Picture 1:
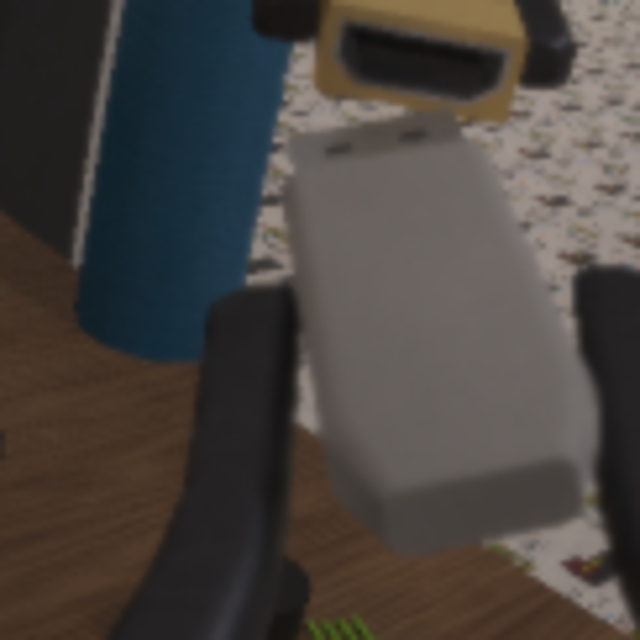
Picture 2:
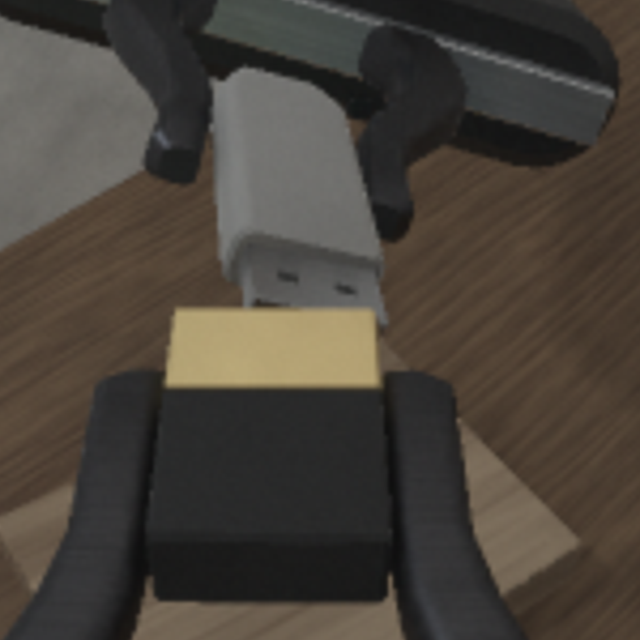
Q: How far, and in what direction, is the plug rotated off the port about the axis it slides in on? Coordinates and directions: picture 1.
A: 20 degrees counterclockwise
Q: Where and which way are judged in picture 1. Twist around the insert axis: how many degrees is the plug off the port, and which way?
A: 20°, counterclockwise
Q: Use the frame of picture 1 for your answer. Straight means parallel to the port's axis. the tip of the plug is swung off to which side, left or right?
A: left
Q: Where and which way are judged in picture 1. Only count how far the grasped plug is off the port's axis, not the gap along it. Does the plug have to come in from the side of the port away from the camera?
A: Yes
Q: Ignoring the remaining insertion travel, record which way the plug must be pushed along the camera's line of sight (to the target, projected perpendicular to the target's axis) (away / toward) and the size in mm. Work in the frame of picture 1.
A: Toward, 3 mm
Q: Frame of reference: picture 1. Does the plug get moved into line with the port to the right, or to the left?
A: right
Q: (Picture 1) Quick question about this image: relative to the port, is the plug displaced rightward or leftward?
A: It's displaced leftward.
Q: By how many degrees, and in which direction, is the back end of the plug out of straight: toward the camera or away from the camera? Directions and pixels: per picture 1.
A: 2°, away from the camera
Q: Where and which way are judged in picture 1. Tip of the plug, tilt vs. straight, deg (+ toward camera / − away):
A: 2°
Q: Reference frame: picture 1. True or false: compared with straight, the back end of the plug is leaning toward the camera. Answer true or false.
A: false
